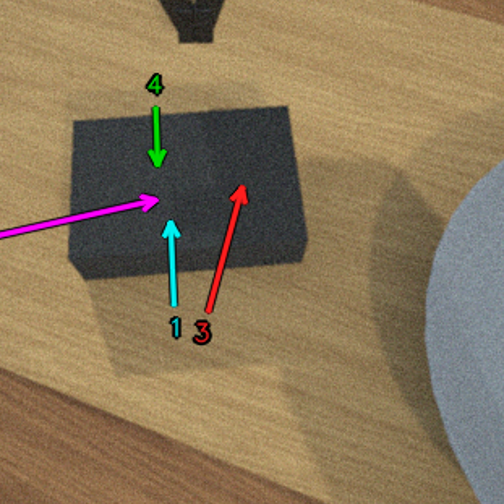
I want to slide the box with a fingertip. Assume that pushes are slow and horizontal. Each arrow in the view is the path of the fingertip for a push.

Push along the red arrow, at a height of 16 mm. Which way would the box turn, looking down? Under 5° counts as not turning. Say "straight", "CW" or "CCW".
CCW
